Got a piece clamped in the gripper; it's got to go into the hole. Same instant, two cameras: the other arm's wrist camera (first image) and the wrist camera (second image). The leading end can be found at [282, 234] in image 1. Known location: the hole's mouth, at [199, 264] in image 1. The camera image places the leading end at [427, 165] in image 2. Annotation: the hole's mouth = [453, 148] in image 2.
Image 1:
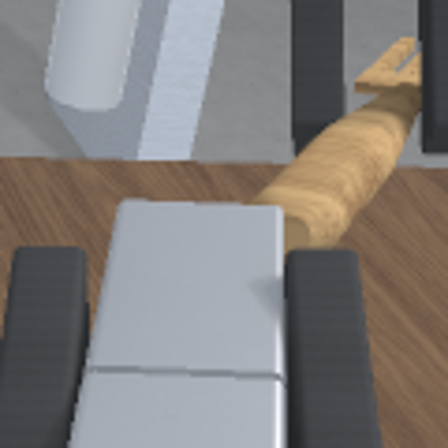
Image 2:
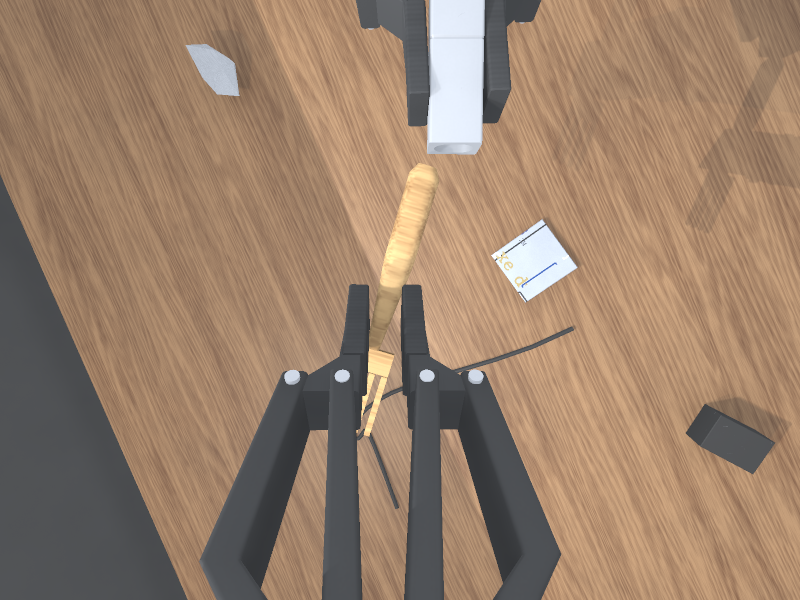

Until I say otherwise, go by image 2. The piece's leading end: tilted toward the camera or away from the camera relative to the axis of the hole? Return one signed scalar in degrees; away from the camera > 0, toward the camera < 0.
-7

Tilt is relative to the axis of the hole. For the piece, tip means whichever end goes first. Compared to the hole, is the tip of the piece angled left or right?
Right.

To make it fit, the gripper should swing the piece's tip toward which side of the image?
Left

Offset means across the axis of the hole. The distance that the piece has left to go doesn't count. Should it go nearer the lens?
No

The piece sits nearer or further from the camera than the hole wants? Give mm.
Nearer, 2 mm.

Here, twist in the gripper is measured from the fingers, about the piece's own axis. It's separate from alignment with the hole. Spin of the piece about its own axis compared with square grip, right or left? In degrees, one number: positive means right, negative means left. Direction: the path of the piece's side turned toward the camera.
-4
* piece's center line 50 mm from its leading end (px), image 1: [375, 132]
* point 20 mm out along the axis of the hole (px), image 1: [206, 190]
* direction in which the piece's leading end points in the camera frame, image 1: [-0.30, 0.31, -0.90]
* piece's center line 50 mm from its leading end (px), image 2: [390, 291]
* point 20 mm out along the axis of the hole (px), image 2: [452, 202]
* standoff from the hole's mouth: 7 mm
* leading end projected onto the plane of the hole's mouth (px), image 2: [427, 147]
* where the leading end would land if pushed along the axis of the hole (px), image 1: [282, 260]

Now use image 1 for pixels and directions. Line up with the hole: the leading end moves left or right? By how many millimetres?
left, 10 mm

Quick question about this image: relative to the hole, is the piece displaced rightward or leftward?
It's displaced rightward.
